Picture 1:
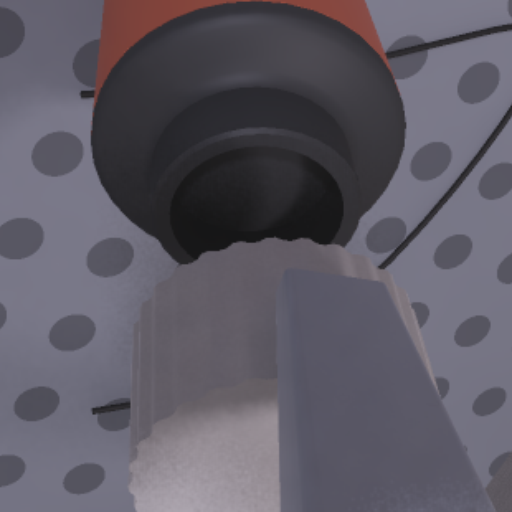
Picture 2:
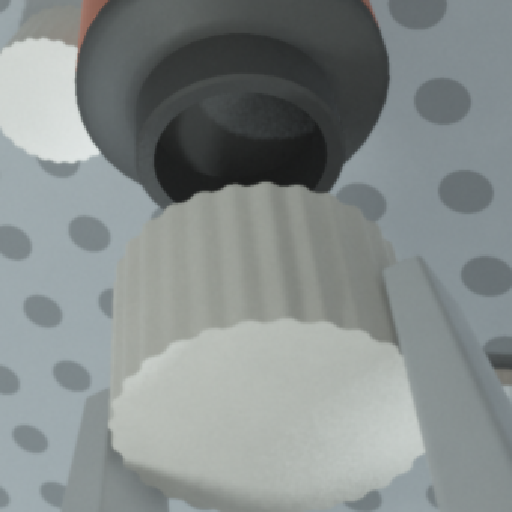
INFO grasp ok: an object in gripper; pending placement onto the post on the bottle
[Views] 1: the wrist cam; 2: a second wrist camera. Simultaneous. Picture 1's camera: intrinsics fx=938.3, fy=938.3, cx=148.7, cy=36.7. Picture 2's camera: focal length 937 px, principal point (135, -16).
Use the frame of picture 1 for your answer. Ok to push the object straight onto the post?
Yes. It's lined up and straight, so guide it straight on.
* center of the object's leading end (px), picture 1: (273, 341)
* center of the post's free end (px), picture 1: (256, 214)
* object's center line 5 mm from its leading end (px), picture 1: (276, 367)
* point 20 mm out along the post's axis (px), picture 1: (266, 296)
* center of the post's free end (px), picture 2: (240, 160)
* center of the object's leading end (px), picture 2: (255, 286)
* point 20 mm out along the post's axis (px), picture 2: (250, 242)
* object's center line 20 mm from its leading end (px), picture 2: (269, 399)
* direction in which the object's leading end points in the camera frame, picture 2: [0.01, -0.53, 0.85]
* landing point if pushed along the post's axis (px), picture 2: (239, 160)
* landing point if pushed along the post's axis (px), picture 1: (257, 214)
